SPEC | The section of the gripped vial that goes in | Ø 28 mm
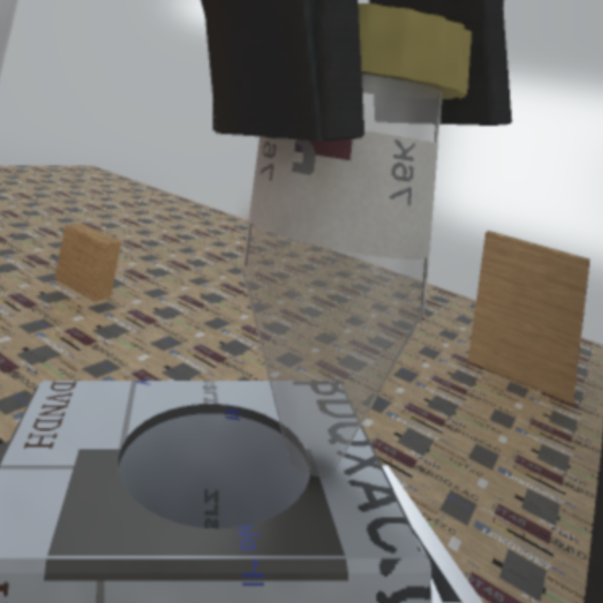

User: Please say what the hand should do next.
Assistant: Swing the gripped vial's tail end 8.2 deg left and 5.1 deg closer to the camera, pivoting on its tip. Move the gripped vial 14.9 mm left and 1.1 mm farther from the camera. Then guide it straight in.
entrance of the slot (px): x=213, y=456
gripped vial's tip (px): x=311, y=462
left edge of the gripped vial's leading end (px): x=288, y=457
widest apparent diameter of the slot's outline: 192 px
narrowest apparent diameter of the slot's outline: 124 px
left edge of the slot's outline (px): x=120, y=449
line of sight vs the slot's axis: 58.9 deg

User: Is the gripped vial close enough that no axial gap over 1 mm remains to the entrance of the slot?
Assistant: yes
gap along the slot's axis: 0.7 mm
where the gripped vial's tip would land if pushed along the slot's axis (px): x=311, y=467
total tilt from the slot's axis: 9.6 deg
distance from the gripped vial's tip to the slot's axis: 14.9 mm
